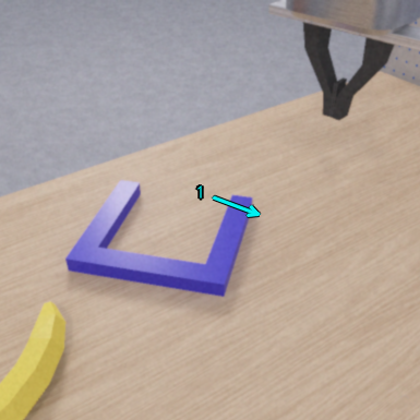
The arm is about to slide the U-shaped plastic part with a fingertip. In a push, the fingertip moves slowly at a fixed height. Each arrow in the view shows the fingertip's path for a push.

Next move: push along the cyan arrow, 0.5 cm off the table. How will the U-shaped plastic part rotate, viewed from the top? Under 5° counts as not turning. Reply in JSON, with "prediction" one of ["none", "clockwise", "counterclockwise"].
{"prediction": "clockwise"}
